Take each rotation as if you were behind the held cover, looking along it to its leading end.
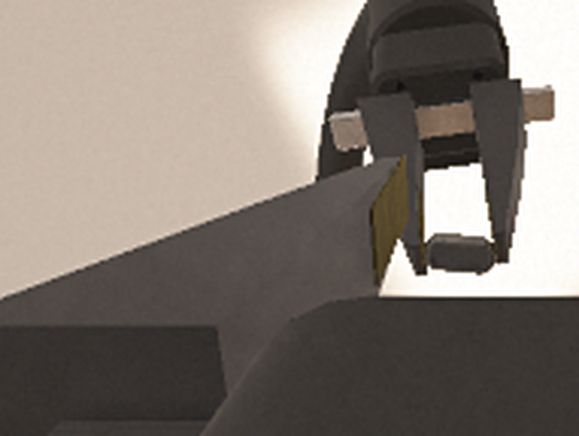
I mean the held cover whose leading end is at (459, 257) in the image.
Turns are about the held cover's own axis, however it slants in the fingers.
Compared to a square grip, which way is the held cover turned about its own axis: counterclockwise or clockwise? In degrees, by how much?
15° counterclockwise
